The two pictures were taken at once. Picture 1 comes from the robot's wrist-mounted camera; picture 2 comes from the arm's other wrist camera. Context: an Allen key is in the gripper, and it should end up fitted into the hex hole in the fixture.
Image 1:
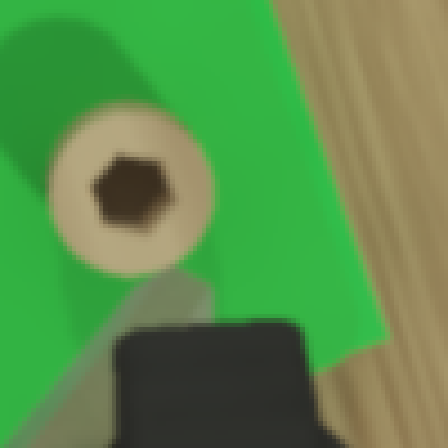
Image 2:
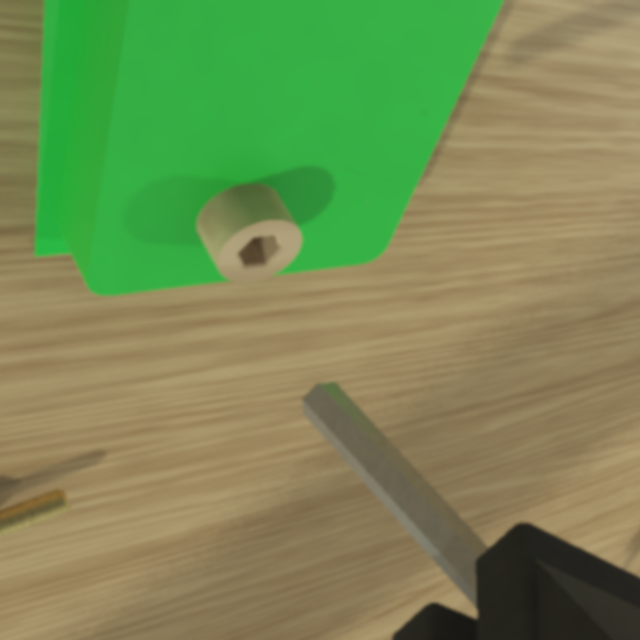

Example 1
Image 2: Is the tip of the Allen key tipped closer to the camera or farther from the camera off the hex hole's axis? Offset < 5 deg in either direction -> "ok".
Farther
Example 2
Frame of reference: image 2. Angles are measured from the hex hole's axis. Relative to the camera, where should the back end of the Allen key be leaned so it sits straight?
Away from the camera
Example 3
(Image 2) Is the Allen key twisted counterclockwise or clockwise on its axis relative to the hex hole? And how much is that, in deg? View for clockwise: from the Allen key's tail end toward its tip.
Clockwise, 16 deg
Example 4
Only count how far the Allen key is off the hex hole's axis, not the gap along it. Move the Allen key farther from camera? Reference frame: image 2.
Yes
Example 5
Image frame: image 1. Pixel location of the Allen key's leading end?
(175, 307)
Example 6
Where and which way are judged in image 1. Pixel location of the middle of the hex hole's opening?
(131, 194)
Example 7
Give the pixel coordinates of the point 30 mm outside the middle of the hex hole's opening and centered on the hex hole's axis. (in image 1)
(166, 288)
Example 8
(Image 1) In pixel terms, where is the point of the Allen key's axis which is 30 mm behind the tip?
(87, 433)
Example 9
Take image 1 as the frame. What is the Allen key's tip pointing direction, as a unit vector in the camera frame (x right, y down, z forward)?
[0.18, -0.07, 0.98]
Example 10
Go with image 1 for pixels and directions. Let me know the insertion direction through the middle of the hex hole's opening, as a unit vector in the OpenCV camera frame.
[-0.03, -0.10, 0.99]
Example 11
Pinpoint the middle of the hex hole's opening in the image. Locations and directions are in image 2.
(260, 252)
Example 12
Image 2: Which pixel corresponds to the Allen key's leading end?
(317, 396)
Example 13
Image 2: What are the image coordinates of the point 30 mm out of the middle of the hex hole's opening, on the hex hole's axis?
(374, 446)
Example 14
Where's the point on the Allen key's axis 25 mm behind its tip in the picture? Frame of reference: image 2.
(456, 548)
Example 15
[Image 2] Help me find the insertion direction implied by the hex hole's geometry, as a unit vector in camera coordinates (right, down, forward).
[-0.52, -0.80, 0.31]
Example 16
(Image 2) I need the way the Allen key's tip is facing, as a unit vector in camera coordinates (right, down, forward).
[-0.66, -0.65, 0.37]
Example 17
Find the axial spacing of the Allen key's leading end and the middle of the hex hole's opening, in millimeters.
21.8 mm
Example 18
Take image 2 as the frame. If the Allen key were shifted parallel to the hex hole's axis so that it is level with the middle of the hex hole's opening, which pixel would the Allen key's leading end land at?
(237, 255)
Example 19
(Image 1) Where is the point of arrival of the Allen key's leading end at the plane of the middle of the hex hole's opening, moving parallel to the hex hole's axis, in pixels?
(148, 236)
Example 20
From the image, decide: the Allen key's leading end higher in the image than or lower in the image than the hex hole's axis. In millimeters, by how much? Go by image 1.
Lower, 2.9 mm
